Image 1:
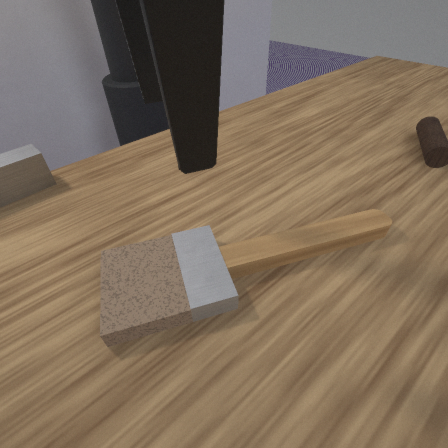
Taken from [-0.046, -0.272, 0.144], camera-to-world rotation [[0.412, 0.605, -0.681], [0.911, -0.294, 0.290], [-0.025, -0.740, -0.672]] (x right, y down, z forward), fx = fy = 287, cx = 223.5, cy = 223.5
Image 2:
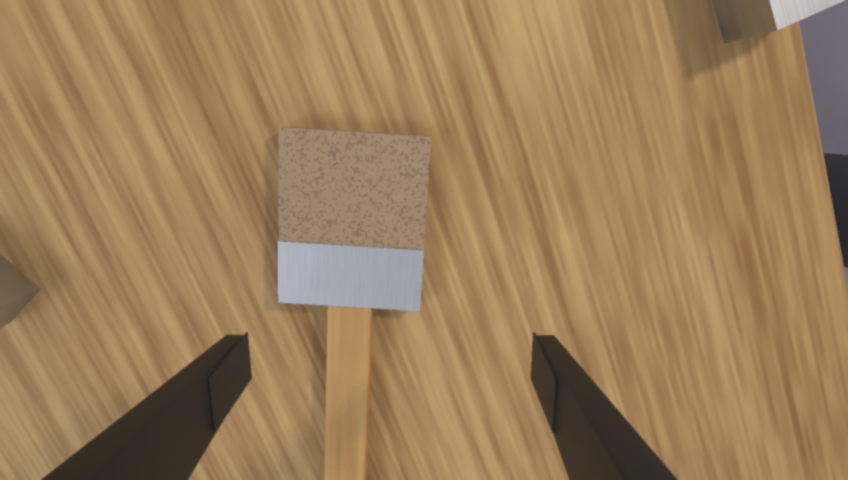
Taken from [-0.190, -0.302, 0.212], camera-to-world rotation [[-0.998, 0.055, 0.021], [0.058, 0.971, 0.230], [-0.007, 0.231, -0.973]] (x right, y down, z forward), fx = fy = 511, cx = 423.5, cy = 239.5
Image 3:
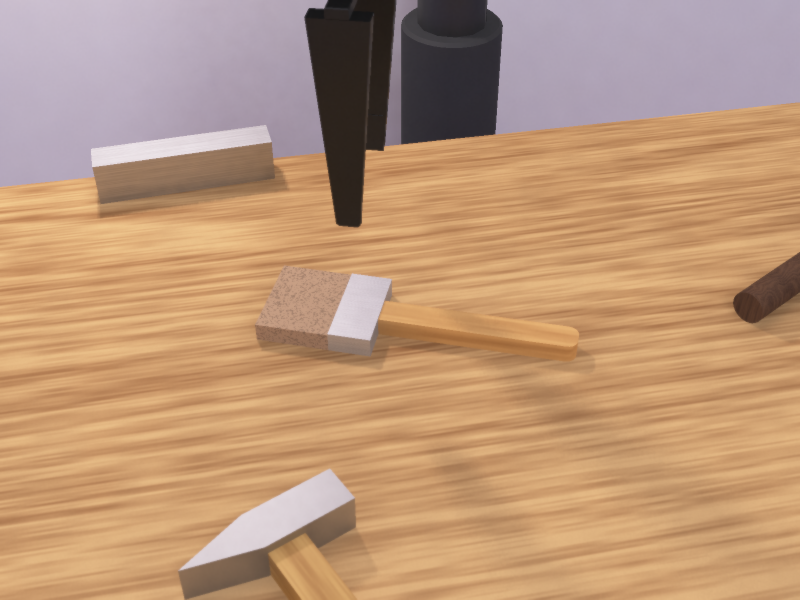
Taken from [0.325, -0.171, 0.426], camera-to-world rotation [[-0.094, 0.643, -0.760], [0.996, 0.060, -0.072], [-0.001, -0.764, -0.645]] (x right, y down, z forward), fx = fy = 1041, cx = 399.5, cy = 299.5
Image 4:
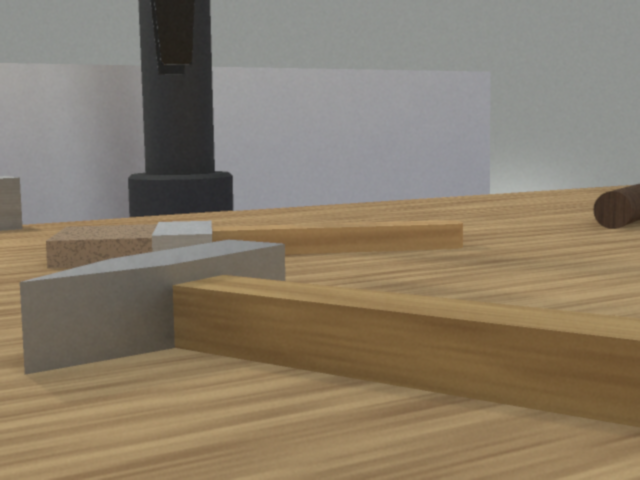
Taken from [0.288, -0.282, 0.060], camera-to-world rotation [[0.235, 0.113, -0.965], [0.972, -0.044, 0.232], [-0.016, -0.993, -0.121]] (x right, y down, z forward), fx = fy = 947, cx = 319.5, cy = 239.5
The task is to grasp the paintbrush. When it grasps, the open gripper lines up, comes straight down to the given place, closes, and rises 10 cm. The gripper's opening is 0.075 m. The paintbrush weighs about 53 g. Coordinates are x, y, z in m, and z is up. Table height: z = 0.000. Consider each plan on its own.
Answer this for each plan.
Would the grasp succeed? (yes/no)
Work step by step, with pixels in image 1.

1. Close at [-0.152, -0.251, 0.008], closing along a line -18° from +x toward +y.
Open fingertips: [187, 231] and [189, 335]
Their height above the table: 0.008 m
Way in: clear.
The fingers overlap it by 0.005 m from their tips.
Width at the pads: 0.062 m
Once gripped, the pads press on it about 10° from head-on.
Weight: about 53 g
Center of mass: [222, 263], 0.023 m horizontally from the middle of where it's gripped
The pads can hold that.
Answer: yes

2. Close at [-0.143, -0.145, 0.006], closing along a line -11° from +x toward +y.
Open fingertips: [314, 201] and [372, 277]
Their height above the table: 0.006 m
Way in: clear.
The fingers overlap it by 0.006 m from their tips.
Width at the pads: 0.018 m
Once gripped, the pads press on it head-on.
Weight: about 53 g
Center of mass: [222, 263], 0.083 m horizontally from the middle of where it's gripped
The pads can hold that.
Answer: yes

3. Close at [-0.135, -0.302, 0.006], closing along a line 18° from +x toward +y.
Open fingertips: [74, 292] and [141, 399]
Their height above the table: 0.006 m
Way in: clear.
The fingers overlap it by 0.006 m from their tips.
They only catch its edge, so the first finger pushes it aside.
Answer: no

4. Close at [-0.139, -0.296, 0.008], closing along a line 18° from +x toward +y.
Open fingertips: [84, 281] and [152, 382]
Their height above the table: 0.008 m
Way in: clear.
The fingers overlap it by 0.004 m from their tips.
They meet a corner or a slope.
That's too steep for friction to hold.
Answer: no

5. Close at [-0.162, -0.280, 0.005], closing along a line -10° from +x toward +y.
Open fingertips: [134, 239] and [138, 342]
Their height above the table: 0.005 m
Way in: clear.
The fingers overlap it by 0.007 m from their tips.
Width at the pads: 0.058 m
Once gripped, the pads press on it head-on.
Weight: about 53 g
Center of mass: [222, 263], 0.053 m horizontally from the middle of where it's gripped
The pads can hold that.
Answer: yes
